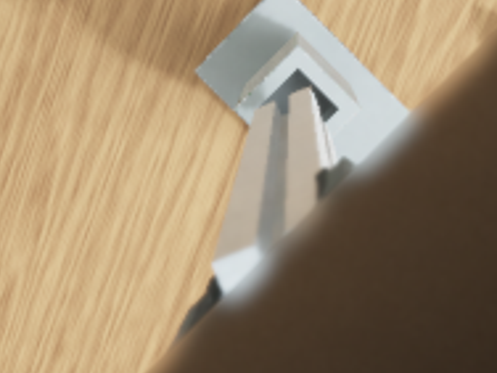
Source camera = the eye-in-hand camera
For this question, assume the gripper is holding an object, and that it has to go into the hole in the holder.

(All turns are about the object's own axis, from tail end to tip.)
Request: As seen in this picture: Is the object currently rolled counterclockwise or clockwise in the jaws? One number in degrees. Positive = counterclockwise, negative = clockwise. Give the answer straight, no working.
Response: -23

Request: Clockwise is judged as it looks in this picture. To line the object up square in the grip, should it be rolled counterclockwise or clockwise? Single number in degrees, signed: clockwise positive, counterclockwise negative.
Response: -23

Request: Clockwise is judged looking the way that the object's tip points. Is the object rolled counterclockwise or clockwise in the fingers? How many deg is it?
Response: 23° clockwise
